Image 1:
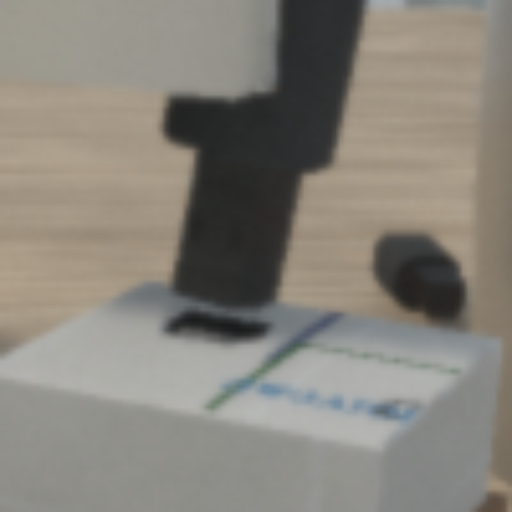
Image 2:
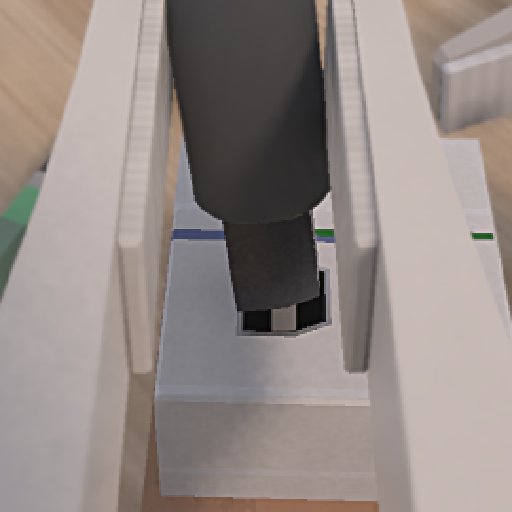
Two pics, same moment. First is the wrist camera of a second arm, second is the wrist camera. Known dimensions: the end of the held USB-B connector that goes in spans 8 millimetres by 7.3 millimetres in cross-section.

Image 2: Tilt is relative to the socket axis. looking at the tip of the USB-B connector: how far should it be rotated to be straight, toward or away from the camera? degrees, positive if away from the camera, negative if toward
+6°
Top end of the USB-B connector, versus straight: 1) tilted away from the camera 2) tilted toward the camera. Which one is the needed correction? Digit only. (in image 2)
2
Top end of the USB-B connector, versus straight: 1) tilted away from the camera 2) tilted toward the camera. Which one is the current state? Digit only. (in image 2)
1
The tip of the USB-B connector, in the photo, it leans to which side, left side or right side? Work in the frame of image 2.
right
